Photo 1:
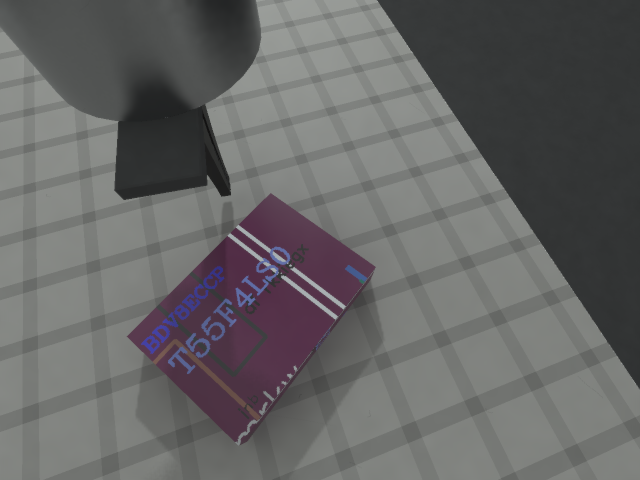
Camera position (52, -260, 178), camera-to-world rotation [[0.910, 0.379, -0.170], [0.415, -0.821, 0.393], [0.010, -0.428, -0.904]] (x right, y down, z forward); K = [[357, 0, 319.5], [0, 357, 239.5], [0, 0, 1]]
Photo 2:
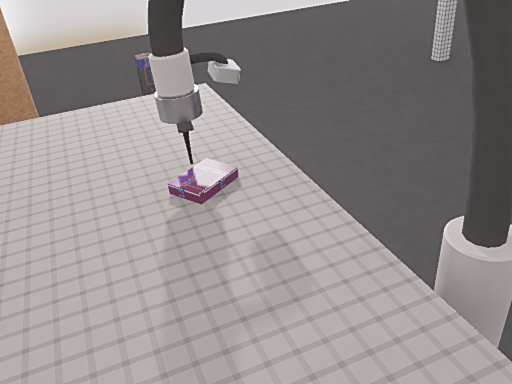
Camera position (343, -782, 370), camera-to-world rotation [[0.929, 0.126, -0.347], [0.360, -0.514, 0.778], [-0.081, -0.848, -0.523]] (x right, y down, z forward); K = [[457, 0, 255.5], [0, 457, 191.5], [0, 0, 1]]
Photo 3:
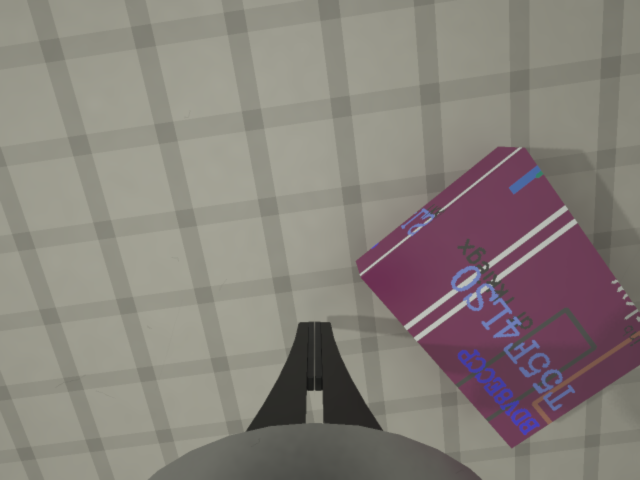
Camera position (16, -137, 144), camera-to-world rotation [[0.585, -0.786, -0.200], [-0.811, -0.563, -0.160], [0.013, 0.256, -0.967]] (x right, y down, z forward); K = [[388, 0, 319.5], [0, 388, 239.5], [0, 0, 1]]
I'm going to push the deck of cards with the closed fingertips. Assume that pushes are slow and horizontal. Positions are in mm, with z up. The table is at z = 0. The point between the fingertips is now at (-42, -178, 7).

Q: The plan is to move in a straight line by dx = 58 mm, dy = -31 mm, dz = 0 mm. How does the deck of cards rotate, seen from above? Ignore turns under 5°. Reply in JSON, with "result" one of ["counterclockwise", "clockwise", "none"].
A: {"result": "clockwise"}

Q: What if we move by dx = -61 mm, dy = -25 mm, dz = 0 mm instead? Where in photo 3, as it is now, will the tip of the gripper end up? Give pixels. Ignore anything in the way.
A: (279, 461)

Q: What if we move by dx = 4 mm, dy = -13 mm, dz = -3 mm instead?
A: (346, 331)

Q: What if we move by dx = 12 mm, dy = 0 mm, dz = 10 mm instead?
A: (334, 314)

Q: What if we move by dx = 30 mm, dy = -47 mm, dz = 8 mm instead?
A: (463, 344)
